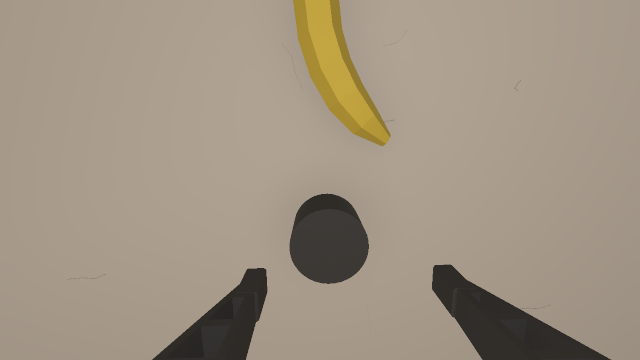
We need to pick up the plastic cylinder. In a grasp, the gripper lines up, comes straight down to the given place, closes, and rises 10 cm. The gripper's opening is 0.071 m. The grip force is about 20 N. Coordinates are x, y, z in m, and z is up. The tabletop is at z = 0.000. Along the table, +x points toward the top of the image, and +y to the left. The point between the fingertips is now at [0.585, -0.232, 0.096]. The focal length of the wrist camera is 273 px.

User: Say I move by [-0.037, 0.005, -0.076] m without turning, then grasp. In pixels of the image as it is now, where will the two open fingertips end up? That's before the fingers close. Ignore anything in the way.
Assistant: [280, 270] and [378, 268]

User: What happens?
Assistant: It slips out as the fingers close.
